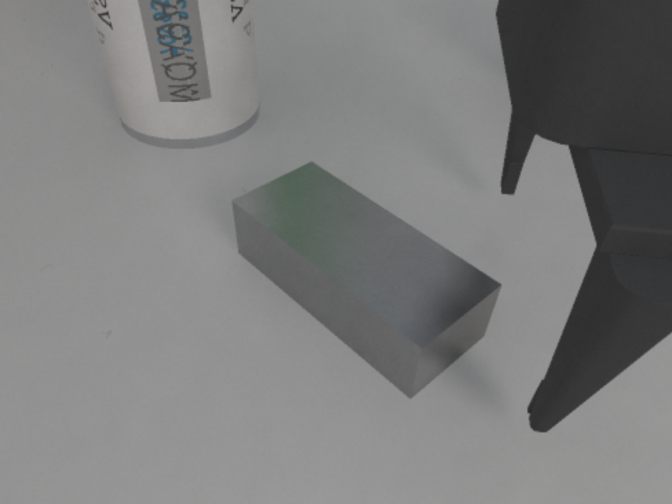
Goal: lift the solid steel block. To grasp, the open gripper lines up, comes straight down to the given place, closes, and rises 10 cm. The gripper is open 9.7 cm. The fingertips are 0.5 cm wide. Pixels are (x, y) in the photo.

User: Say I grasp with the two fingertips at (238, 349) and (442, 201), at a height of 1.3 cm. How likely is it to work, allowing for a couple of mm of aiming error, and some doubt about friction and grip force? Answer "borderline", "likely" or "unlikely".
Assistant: likely
